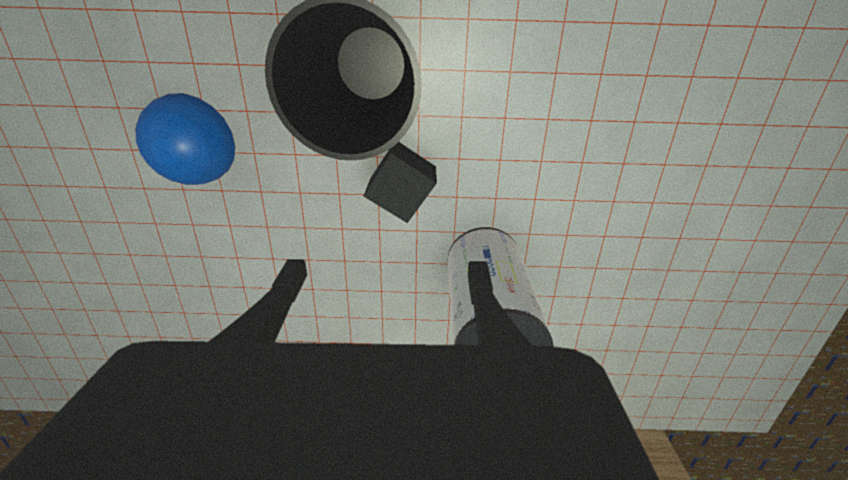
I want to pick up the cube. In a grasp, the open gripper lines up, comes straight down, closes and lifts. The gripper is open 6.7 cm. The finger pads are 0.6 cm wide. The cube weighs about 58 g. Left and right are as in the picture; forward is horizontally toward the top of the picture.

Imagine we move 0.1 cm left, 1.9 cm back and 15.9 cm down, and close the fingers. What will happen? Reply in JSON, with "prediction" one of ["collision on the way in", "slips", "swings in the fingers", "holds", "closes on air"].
{"prediction": "holds"}
